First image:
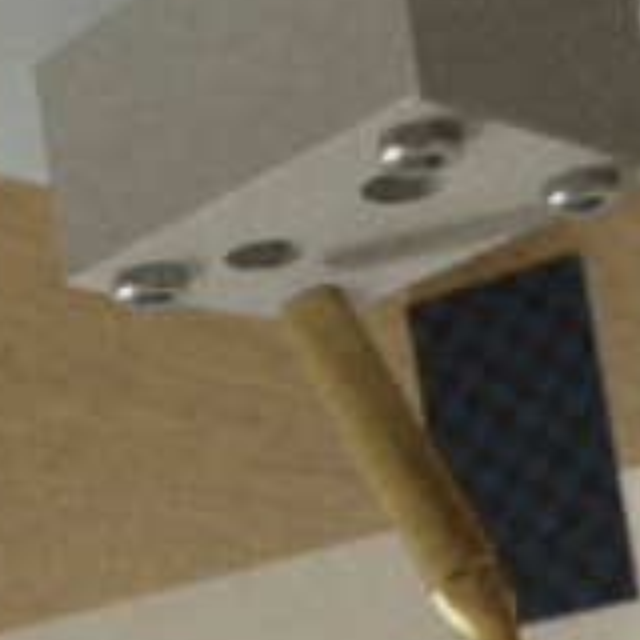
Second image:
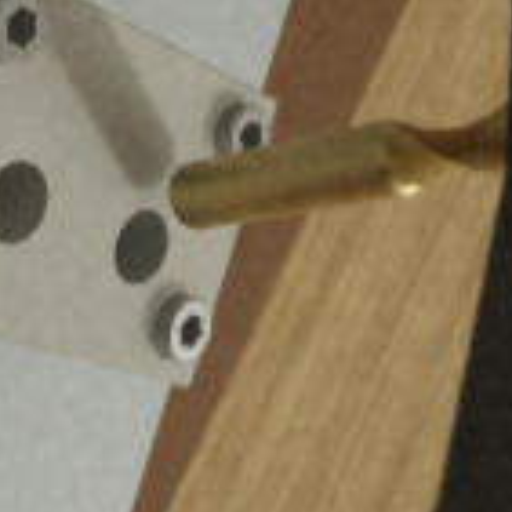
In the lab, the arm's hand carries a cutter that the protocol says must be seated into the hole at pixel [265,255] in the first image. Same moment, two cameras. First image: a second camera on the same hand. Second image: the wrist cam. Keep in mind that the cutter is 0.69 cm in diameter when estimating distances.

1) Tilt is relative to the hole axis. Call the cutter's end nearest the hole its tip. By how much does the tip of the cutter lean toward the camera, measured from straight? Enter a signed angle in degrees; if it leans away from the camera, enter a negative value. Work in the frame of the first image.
-3°
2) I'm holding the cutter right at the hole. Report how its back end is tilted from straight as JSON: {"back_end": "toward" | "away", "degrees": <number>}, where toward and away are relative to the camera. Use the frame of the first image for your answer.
{"back_end": "toward", "degrees": 3}
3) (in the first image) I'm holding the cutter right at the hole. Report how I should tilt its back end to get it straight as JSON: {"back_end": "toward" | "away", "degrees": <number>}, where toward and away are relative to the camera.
{"back_end": "away", "degrees": 3}
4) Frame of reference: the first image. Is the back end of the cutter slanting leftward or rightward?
It slants rightward.
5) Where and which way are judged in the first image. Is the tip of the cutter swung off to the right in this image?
No.
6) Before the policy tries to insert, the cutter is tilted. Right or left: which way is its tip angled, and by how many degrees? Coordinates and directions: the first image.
Left, 20 degrees
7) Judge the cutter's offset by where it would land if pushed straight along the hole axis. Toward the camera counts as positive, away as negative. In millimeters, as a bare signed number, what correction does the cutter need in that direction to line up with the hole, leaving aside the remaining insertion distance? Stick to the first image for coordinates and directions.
5.4
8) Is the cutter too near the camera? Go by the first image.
No
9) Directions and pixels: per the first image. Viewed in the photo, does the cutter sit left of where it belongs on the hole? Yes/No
No
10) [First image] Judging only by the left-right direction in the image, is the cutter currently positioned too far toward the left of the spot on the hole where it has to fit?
No
